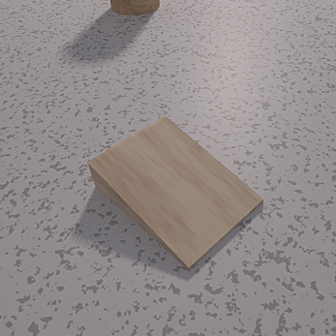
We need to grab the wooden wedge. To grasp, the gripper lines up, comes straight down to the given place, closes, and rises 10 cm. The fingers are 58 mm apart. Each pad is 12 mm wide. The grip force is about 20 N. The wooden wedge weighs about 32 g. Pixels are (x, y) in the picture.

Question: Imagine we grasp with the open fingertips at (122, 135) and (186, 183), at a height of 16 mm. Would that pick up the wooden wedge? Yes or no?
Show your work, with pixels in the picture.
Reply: Way in: clear.
The fingers overlap it by 5 mm from their tips.
They meet a corner or a slope.
That's too steep for friction to hold.
Answer: No
